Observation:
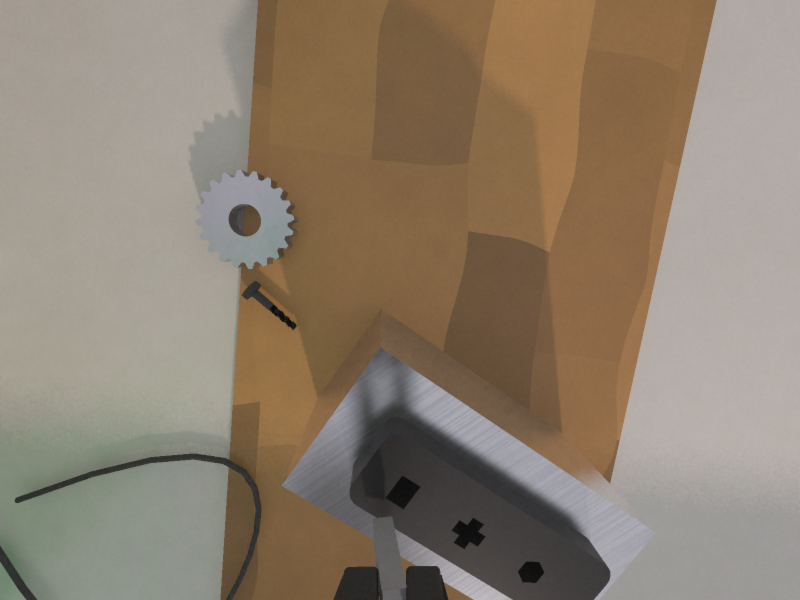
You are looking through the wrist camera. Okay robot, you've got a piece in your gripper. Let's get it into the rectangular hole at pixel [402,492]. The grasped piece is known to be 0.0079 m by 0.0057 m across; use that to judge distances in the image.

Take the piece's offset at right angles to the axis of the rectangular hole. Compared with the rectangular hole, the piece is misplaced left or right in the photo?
Left
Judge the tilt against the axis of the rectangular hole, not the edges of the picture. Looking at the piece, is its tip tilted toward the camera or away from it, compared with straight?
away
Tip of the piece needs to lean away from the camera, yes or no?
No
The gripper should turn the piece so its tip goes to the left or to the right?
So the tip goes to the right.
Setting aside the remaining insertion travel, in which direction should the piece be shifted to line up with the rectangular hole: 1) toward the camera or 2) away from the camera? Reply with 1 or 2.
1
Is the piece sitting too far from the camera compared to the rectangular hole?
Yes
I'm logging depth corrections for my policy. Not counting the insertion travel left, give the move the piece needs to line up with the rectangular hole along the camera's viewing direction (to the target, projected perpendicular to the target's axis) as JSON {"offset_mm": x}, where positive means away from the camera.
{"offset_mm": -8.3}
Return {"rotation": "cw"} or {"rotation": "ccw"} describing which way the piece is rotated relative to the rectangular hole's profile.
{"rotation": "ccw"}
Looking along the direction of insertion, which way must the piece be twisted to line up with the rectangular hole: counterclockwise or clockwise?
clockwise
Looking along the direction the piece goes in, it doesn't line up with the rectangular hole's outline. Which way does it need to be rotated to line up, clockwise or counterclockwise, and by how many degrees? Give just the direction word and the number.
clockwise 36.3
